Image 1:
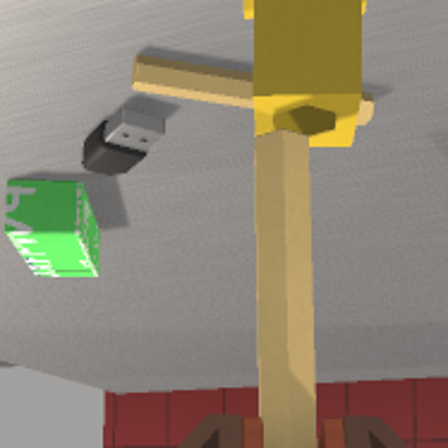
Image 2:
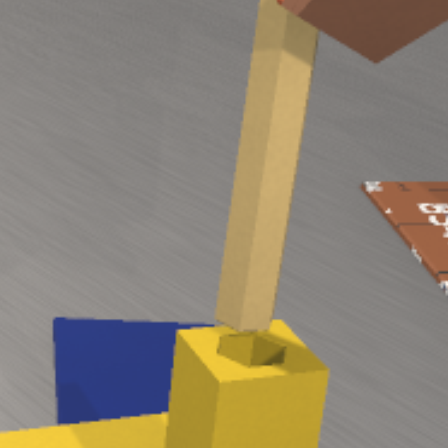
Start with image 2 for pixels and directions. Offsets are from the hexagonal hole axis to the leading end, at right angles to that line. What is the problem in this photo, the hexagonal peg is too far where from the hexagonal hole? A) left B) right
A
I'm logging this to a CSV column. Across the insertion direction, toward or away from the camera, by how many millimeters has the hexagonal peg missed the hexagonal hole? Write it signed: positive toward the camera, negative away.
-2.8
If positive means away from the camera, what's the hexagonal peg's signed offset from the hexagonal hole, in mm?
+2.8 mm
